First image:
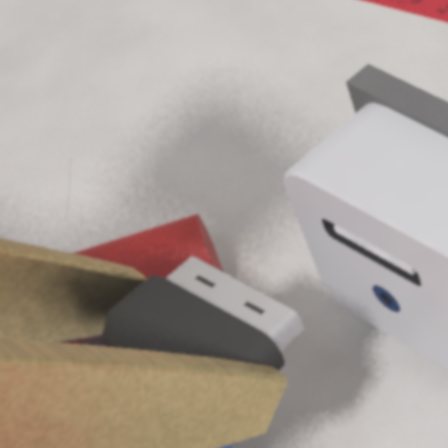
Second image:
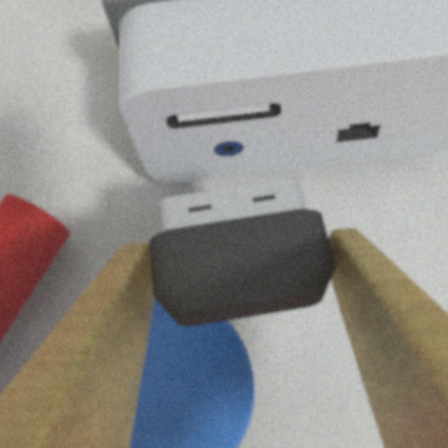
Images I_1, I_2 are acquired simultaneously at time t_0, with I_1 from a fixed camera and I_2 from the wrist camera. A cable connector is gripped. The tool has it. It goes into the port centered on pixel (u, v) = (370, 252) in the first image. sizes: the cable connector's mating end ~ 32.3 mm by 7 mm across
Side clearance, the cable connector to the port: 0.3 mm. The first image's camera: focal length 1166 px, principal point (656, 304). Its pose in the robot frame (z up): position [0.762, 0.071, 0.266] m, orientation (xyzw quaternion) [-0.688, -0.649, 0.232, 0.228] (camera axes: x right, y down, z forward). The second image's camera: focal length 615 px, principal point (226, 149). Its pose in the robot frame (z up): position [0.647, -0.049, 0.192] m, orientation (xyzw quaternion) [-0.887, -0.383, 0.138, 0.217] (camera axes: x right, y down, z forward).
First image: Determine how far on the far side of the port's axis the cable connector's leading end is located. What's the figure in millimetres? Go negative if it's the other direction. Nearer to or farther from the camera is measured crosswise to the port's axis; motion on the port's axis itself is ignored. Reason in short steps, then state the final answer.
The first image: leading end at (247, 292), port at (370, 252)
The second image: leading end at (229, 194), port at (223, 116)
Let g be the gap along the axis, d the offset away from the first image's camera, and s the offset downward in the first image
s ≈ -12.3 mm
In the first image it looks 25.6 mm out along the axis: 0.92 g + 0.38 d + 0.01 s = 25.6
In the second image it looks -0.5 mm across the axis (right is positive): -0.61 d + 0.79 s = -0.5
Solving: g = 34.2 mm, d = -15.1 mm
Final answer: -15.1
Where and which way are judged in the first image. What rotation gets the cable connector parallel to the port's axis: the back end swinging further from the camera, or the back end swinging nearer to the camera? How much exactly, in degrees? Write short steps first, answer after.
If it were straight, the cable connector would be seen about 73° from end-on
It's seen about 68° from end-on
Its back end leans 73 - 68 = 5° nearer to the camera, so its leading end points further from the camera
Final answer: further, 5°
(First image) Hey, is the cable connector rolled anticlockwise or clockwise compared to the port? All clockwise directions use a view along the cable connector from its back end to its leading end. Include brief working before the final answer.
Across its leading end, its midline runs from (192, 263) to (303, 322)
Matched to the port, that would run from (193, 265) to (302, 321)
So it's rolled about 2° clockwise
Final answer: clockwise
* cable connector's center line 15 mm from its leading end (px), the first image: (197, 337)
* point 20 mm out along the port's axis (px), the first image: (314, 305)
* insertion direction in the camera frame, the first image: [0.56, -0.66, 0.50]
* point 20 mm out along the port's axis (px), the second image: (230, 178)
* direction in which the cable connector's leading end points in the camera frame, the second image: [-0.15, -0.82, 0.55]
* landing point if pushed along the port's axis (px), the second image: (217, 74)
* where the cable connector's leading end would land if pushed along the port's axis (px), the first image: (352, 198)
